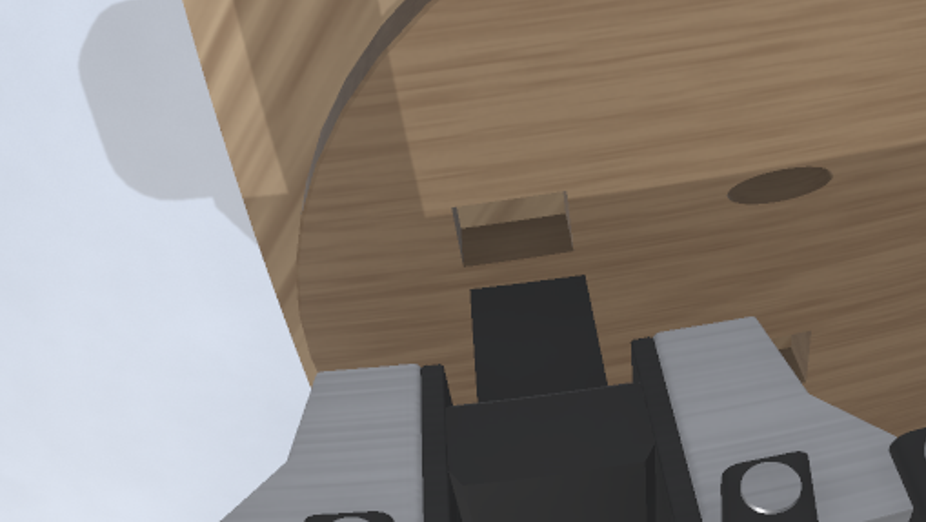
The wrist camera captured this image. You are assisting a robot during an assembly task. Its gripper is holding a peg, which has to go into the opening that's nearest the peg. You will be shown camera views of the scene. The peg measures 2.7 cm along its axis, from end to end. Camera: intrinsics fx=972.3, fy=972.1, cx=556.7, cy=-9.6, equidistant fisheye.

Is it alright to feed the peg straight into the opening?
No. Shift the peg 0.6 mm left and 5.3 mm towards the camera. Then guide it straight in.
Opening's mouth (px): (513, 230)
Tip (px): (531, 309)
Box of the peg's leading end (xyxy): [469, 274, 589, 342]
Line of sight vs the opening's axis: 39°
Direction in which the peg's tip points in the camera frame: [-0.11, -0.43, 0.89]
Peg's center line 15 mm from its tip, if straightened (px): (547, 415)
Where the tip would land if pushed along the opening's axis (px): (524, 265)
